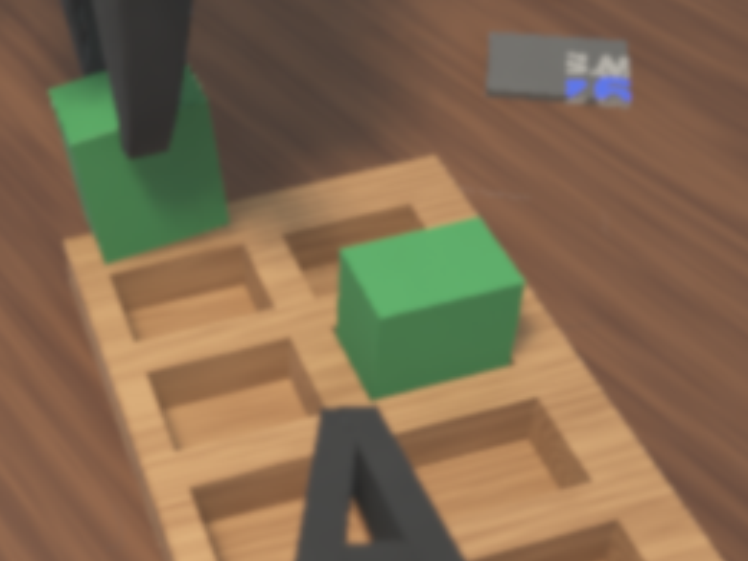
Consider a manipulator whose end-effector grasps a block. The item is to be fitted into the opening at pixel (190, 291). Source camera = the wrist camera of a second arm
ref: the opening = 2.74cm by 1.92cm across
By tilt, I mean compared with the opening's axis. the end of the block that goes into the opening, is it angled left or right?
right
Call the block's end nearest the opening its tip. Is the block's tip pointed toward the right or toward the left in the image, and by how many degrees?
Toward the right, 7°
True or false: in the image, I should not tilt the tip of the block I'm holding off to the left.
False
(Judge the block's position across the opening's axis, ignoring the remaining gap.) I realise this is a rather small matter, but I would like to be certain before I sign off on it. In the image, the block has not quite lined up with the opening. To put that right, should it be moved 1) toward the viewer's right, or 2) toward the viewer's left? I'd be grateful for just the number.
1
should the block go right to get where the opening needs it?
yes
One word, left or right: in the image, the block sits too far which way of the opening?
left
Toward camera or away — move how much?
20 mm toward the camera.
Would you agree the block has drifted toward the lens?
No
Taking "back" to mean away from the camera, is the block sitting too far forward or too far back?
too far back
